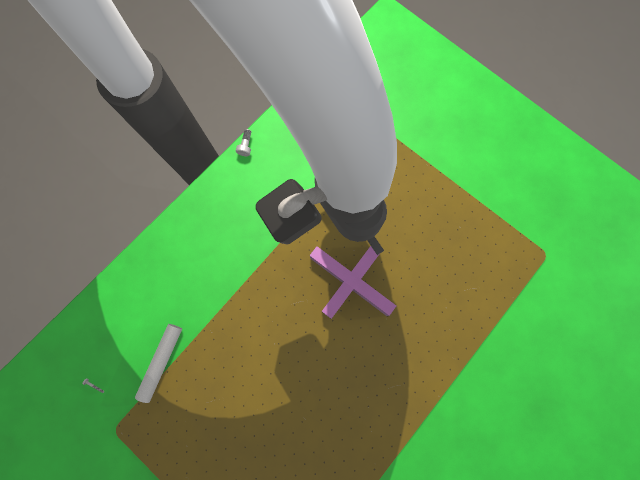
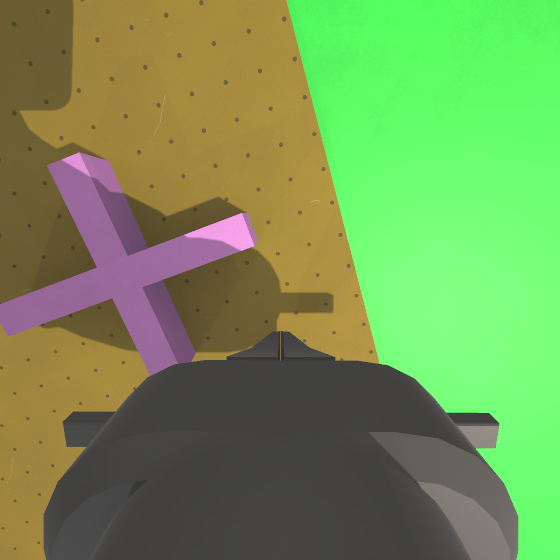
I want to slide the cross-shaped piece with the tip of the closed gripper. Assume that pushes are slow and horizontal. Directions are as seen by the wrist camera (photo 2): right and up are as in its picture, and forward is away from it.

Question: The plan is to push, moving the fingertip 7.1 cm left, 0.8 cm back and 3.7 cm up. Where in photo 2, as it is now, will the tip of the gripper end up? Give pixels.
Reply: [127, 268]

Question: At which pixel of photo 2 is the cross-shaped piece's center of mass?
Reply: [131, 272]

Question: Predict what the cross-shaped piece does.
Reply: It slides along with almost no turn.
